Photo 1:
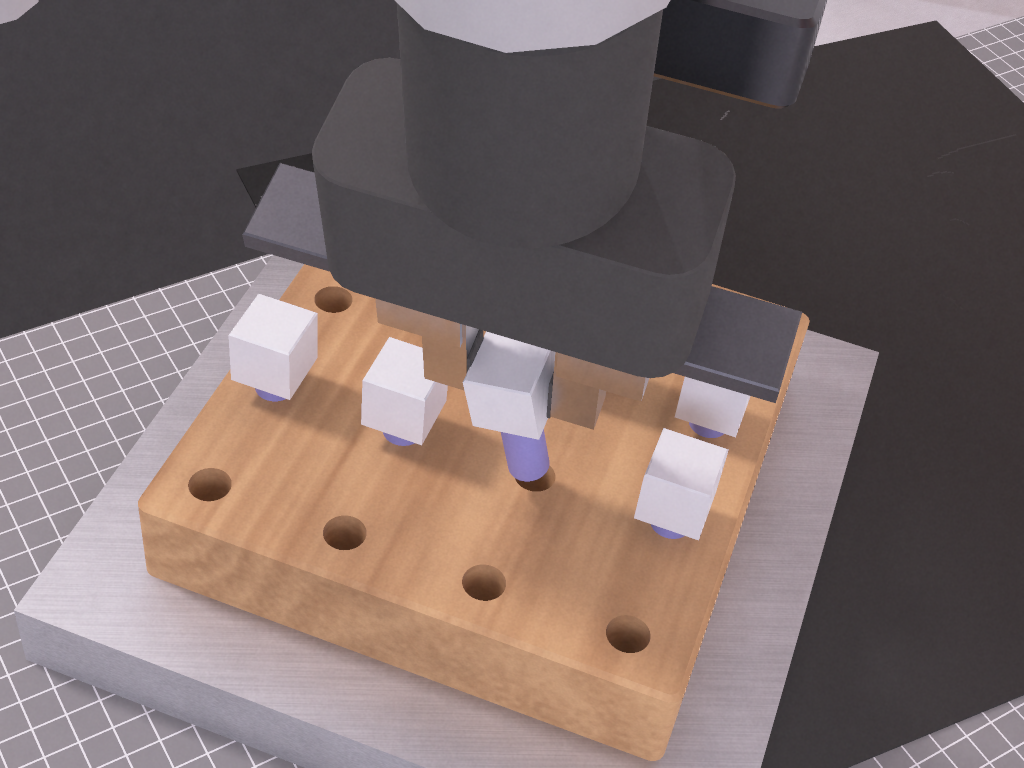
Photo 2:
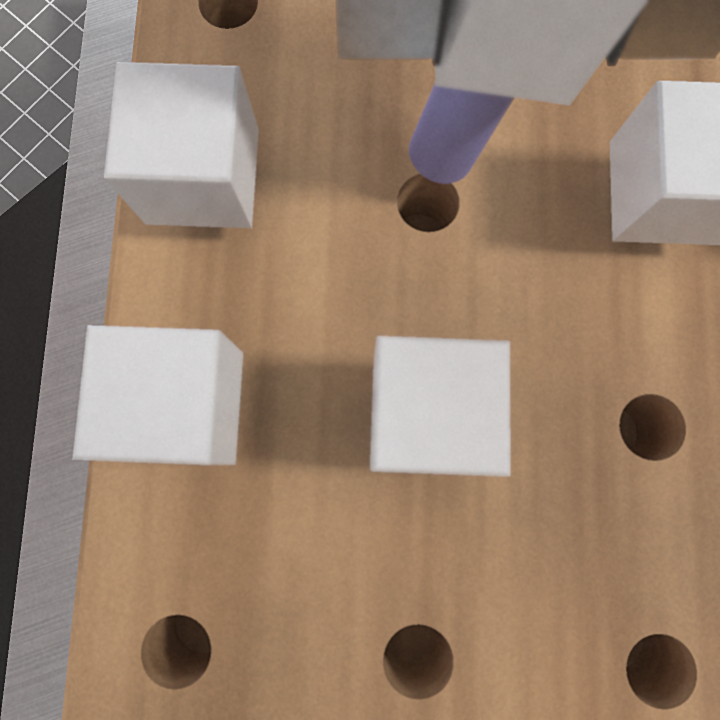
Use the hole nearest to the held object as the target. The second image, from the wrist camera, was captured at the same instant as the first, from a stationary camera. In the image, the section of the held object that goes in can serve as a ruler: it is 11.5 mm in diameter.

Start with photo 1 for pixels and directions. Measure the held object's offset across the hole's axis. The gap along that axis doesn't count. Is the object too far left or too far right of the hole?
left

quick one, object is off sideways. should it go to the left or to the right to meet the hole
to the right

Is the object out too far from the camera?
No

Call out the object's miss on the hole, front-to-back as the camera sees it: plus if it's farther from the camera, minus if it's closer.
-4 mm

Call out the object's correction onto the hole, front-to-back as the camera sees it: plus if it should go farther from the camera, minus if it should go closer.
+4 mm

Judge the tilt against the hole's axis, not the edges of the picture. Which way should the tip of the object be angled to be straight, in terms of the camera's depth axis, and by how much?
Toward the camera, 5.4°

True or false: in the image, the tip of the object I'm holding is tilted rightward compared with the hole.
True

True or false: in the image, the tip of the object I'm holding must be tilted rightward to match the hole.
False
